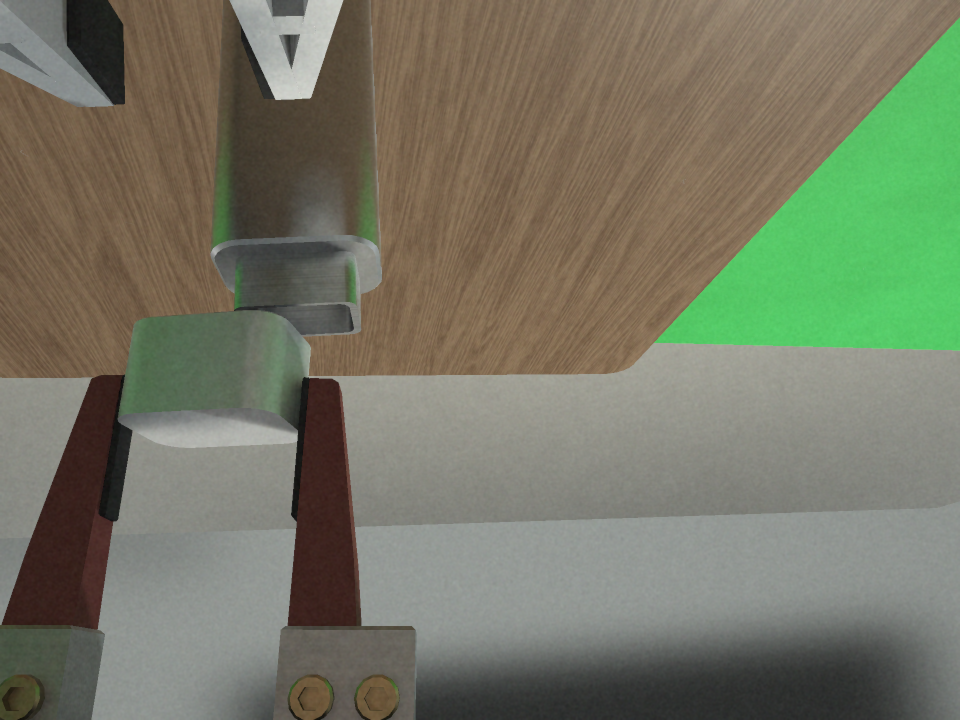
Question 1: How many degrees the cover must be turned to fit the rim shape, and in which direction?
11° clockwise

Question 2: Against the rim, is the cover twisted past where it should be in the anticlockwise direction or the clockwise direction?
anticlockwise

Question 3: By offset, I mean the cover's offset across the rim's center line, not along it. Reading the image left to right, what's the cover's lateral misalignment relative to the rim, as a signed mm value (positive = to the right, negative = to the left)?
-10.8 mm

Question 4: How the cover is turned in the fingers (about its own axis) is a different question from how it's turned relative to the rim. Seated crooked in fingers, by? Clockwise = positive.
-11°

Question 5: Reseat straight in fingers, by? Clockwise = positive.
+11°

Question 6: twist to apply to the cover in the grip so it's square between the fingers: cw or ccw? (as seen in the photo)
cw

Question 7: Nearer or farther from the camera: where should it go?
nearer

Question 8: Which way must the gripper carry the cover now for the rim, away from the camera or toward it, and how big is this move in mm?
Toward the camera, 4.1 mm.

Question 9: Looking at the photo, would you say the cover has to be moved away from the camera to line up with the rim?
No

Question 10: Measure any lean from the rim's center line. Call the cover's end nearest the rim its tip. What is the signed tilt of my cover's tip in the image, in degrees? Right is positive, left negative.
4°
